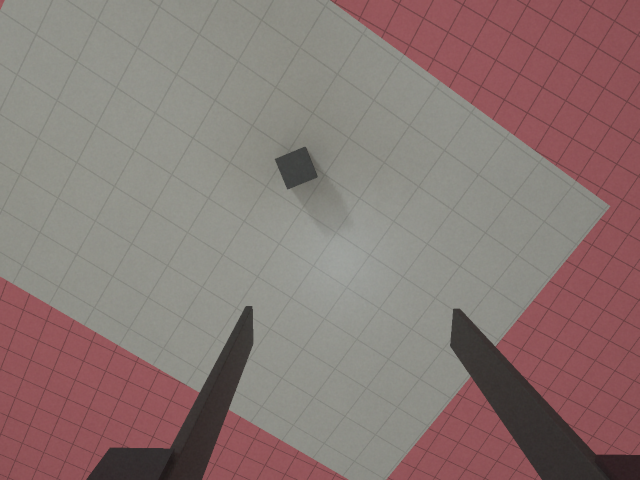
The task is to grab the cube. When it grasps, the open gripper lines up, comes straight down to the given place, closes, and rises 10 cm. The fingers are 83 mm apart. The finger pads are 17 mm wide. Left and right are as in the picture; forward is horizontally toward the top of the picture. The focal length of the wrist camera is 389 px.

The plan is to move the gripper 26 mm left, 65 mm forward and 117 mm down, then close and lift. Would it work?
Yes

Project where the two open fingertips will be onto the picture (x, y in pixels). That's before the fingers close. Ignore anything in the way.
(242, 164) and (364, 166)

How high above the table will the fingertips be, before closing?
13 mm
